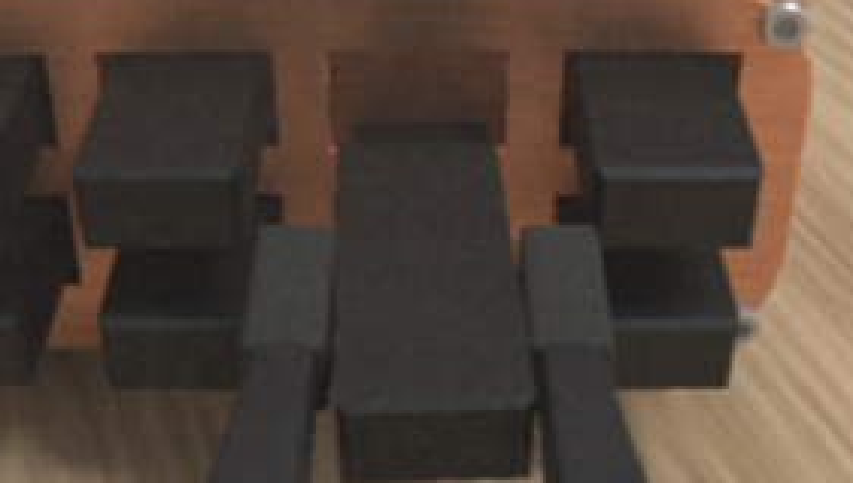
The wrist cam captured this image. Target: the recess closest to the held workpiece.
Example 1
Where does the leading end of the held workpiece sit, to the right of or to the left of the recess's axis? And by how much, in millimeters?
0 mm

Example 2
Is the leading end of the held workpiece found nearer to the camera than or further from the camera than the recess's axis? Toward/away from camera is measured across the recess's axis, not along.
further

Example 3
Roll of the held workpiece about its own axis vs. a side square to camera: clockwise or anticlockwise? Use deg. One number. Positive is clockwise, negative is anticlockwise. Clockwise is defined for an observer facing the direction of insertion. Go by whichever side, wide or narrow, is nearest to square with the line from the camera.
3

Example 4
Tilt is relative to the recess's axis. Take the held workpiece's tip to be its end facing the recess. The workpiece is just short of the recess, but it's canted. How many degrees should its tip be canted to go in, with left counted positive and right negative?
-3°

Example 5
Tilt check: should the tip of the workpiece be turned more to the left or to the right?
right

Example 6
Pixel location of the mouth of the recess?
x=418, y=102

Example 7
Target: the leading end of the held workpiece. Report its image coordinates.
x=415, y=178

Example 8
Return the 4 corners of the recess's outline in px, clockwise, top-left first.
x=325, y=49, x=510, y=49, x=506, y=153, x=330, y=153

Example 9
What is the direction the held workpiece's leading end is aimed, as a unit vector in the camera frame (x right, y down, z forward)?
[-0.05, -0.57, 0.82]

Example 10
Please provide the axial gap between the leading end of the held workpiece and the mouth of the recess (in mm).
9 mm

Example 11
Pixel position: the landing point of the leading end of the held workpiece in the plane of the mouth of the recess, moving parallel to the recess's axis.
x=416, y=138
